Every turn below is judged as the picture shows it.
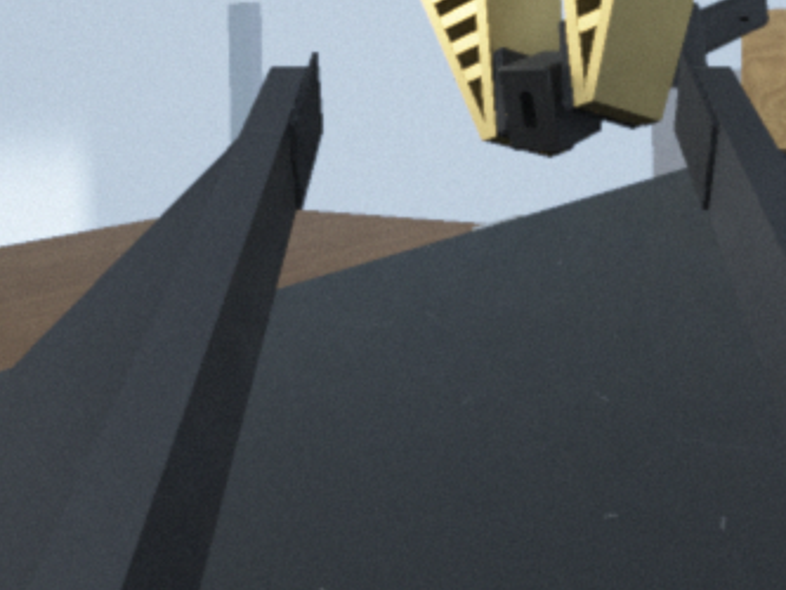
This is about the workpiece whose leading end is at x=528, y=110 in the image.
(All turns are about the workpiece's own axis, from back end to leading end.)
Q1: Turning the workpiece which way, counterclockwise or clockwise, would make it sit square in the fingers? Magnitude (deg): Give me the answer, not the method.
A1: counterclockwise, 17°

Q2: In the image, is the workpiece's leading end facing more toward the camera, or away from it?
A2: toward
